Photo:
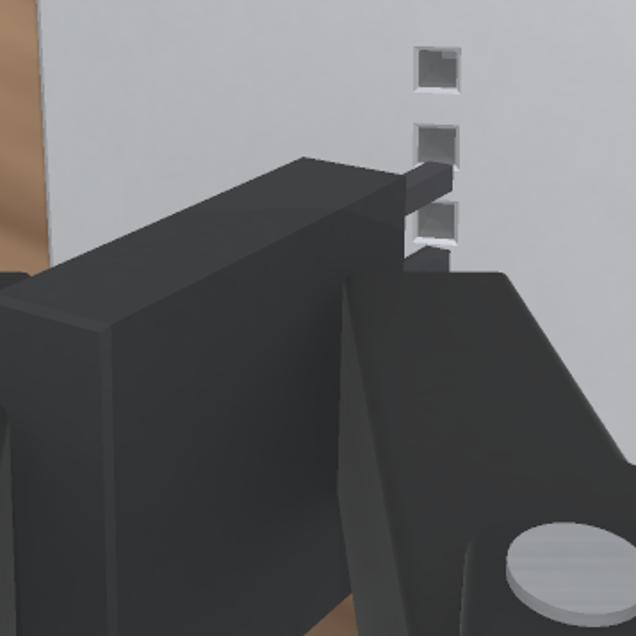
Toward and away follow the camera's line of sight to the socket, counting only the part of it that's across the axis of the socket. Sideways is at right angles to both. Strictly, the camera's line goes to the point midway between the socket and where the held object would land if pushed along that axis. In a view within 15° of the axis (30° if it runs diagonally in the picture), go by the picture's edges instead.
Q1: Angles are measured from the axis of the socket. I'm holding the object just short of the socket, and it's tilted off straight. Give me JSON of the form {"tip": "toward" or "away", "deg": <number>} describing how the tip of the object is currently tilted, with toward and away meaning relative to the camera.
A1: {"tip": "toward", "deg": 8}

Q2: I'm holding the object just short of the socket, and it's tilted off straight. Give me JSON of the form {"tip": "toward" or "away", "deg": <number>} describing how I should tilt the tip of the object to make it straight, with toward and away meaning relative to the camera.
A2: {"tip": "away", "deg": 8}

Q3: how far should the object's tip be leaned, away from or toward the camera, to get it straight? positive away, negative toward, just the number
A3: +8°

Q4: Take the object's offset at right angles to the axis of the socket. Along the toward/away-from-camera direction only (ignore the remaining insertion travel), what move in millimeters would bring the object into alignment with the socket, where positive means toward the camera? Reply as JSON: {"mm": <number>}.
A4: {"mm": 2}

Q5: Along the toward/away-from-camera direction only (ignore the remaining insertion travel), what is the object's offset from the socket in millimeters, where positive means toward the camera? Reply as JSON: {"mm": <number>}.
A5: {"mm": -2}

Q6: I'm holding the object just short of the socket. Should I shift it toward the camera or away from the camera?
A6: I should shift it toward the camera.

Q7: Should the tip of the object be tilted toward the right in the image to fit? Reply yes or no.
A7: no

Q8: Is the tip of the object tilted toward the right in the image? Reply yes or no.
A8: yes

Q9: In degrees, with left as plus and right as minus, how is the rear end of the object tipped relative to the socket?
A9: +16°

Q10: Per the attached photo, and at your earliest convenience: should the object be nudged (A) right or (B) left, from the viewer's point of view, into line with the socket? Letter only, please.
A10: B

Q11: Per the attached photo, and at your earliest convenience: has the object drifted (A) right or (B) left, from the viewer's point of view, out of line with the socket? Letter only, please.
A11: A
